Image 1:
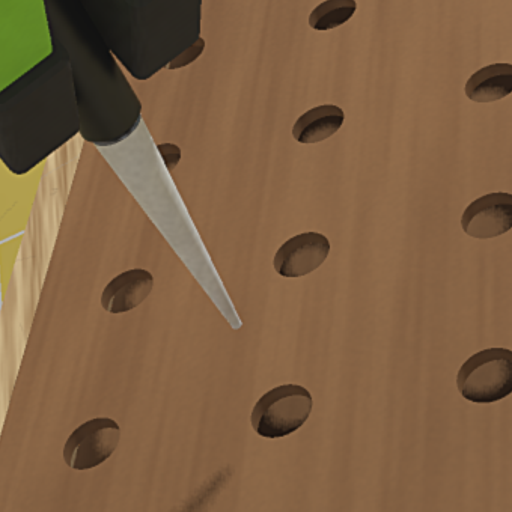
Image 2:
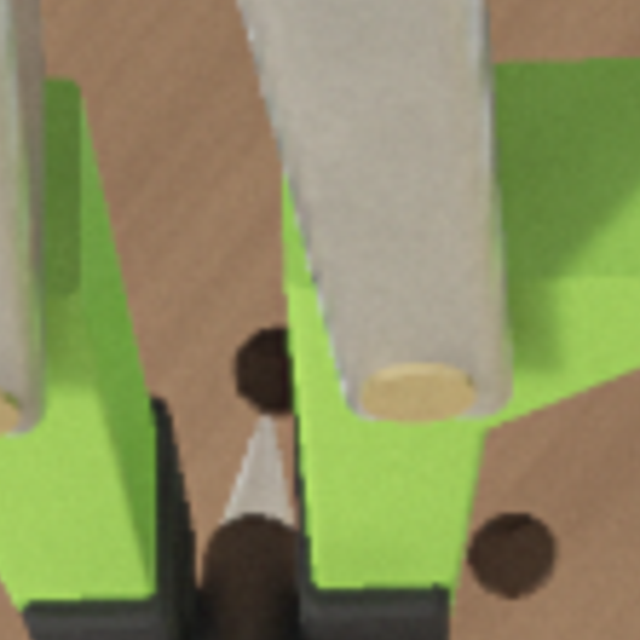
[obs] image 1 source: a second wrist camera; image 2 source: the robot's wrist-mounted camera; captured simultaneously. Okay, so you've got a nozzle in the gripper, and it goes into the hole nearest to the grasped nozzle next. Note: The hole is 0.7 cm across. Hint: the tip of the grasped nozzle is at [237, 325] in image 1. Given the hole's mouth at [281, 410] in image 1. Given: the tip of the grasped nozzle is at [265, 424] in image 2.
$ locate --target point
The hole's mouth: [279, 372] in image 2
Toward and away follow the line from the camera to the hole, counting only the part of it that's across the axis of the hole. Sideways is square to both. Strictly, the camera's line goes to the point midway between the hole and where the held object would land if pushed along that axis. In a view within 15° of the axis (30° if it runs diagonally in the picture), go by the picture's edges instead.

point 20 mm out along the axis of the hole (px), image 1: [204, 285]
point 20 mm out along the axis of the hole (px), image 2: [274, 450]
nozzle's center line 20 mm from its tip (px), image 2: [258, 514]
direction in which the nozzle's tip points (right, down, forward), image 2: [-0.05, -0.35, 0.93]
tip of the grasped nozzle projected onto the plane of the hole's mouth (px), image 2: [269, 375]
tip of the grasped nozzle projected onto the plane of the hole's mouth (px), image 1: [285, 405]

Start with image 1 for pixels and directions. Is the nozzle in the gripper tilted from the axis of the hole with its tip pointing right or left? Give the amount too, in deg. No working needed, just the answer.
0°

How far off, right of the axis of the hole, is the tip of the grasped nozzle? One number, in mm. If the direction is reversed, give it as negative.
0.7

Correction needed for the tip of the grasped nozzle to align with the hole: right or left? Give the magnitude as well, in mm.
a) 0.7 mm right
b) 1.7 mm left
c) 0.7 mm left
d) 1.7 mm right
c

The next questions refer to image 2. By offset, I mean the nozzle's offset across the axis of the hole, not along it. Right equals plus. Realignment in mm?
0.7 mm

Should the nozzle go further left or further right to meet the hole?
right
